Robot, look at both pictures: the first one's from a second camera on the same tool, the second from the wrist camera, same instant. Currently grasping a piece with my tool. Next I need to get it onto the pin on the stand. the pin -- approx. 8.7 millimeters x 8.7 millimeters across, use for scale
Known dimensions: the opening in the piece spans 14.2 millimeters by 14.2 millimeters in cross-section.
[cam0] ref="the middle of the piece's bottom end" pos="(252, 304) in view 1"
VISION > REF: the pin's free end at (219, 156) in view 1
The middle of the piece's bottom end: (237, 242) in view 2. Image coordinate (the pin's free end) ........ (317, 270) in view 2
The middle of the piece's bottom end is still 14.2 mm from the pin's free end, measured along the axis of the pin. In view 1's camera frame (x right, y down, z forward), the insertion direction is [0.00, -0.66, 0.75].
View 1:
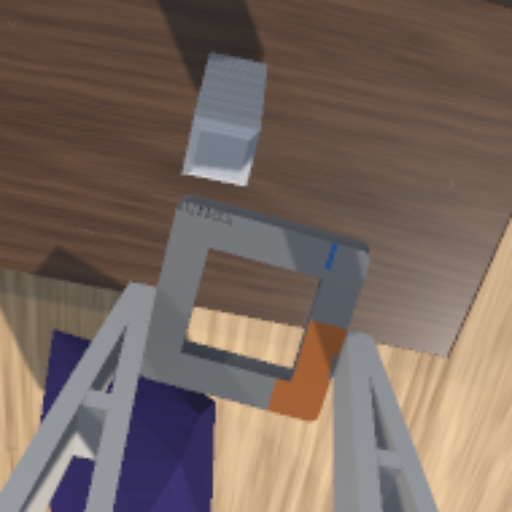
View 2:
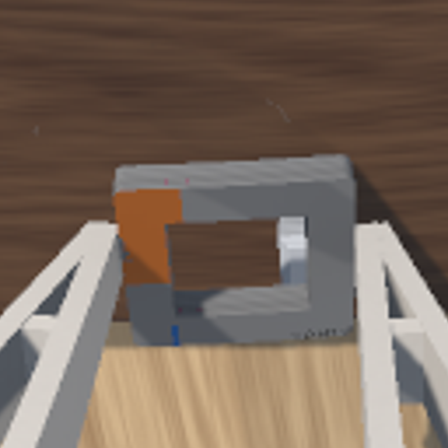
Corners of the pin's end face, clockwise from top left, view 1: (200, 130), (248, 140), (238, 181), (191, 171)
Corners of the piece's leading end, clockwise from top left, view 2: (113, 164), (350, 152), (349, 308), (134, 320)
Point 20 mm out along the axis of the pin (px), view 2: (316, 361)
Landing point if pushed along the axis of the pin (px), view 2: (244, 185)
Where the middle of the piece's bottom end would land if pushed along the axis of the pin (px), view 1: (258, 241)
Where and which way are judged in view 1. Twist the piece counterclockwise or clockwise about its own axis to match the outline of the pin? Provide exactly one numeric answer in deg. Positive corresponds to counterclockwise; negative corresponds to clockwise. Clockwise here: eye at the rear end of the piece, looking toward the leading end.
2
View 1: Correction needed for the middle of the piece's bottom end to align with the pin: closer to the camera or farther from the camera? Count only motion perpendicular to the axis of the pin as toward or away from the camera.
Closer
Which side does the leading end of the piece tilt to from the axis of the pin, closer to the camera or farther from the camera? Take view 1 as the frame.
Farther
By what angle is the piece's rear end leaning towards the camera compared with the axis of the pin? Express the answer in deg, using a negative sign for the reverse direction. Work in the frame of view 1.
16
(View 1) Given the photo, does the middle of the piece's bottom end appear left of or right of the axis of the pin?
Right
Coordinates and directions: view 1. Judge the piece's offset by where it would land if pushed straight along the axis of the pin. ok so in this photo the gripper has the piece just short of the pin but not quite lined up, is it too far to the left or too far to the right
too far to the right
